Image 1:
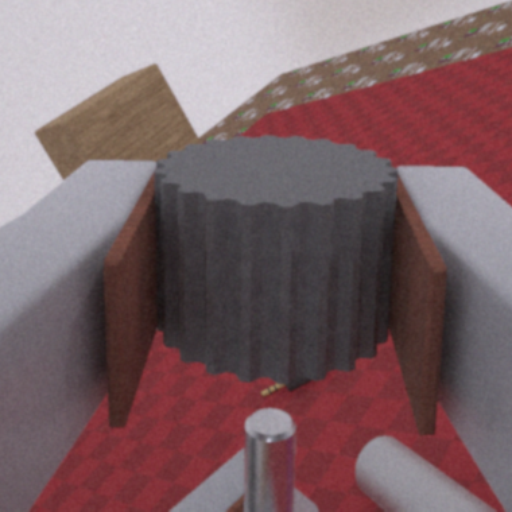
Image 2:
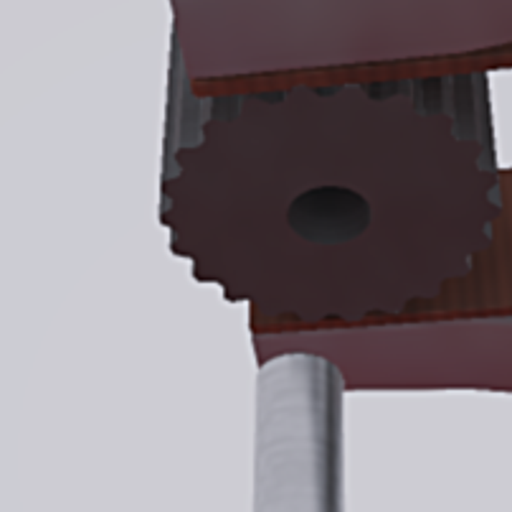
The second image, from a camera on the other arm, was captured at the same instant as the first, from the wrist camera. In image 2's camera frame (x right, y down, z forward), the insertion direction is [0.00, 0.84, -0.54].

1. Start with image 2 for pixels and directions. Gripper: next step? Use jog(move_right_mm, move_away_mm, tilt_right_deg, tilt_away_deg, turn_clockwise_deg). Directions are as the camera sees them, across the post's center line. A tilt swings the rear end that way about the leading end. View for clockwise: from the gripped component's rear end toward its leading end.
jog(-2.5, 0.1, 0, 0, 0)

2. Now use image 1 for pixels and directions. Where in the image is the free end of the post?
(270, 421)

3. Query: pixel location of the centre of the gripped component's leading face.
(273, 318)

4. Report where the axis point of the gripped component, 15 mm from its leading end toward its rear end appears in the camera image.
(275, 199)

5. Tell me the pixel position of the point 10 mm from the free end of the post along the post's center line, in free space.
(271, 350)

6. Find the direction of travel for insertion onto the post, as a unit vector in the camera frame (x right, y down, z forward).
[-0.02, 0.98, 0.21]

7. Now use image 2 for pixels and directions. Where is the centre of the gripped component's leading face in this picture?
(329, 215)

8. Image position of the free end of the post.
(299, 374)

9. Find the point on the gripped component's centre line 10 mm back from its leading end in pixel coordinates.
(328, 127)

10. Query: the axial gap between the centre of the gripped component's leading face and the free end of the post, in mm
15.7 mm

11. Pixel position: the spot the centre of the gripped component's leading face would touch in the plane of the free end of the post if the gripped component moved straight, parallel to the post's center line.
(331, 373)

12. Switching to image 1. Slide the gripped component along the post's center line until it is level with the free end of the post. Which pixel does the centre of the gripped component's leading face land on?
(271, 433)

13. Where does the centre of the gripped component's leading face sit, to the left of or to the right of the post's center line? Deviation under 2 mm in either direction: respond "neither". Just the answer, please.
neither
